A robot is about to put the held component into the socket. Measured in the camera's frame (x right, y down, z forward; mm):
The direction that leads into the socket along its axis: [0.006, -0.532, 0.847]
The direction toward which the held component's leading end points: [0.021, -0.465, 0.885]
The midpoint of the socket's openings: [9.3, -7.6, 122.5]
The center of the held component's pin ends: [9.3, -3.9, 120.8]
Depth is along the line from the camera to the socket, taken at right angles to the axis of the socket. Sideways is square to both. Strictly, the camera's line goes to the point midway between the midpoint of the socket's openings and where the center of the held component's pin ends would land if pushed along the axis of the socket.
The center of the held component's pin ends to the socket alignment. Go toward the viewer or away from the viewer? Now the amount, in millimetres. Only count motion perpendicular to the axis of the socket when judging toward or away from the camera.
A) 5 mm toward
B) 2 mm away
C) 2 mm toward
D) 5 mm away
C
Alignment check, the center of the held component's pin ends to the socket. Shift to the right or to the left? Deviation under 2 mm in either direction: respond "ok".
ok
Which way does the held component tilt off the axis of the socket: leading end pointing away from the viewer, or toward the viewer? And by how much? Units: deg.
away, 5°
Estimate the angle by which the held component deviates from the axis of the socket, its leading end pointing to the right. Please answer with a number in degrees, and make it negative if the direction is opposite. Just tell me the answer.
0
